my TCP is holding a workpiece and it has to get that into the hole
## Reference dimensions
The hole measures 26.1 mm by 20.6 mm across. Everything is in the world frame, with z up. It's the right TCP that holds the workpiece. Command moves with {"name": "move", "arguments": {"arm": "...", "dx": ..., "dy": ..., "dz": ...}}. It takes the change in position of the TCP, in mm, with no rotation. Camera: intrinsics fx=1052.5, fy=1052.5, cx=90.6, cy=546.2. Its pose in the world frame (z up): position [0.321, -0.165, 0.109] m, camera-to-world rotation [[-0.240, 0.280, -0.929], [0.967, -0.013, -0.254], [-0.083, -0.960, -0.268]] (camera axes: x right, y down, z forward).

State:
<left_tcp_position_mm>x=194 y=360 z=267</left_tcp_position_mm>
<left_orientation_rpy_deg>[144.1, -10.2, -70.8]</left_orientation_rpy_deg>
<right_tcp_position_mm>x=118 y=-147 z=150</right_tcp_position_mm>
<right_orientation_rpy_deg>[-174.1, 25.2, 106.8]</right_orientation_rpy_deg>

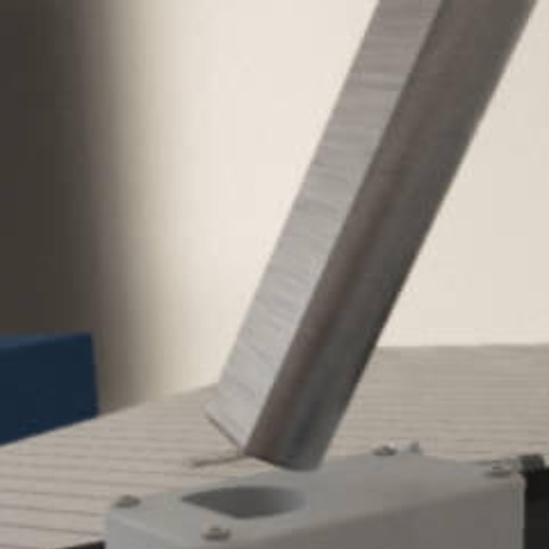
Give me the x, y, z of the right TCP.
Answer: x=118 y=-147 z=150
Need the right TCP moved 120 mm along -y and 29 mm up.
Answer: {"name": "move", "arguments": {"arm": "right", "dx": 0, "dy": -120, "dz": 29}}
